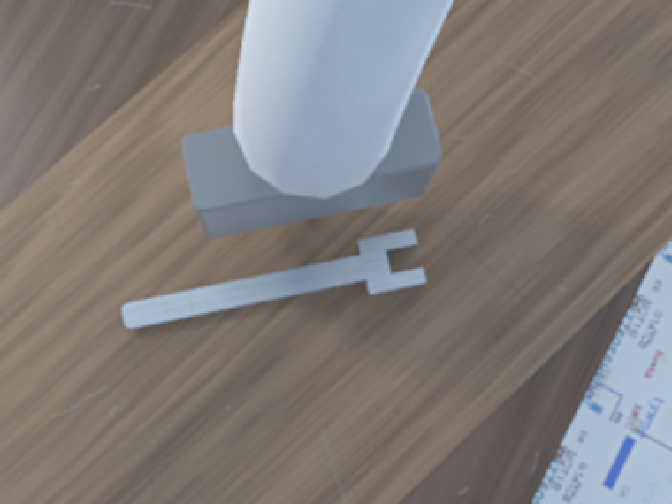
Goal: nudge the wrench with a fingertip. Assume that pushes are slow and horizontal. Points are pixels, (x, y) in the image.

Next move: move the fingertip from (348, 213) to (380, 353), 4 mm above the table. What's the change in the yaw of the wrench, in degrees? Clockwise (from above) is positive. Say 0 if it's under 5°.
41
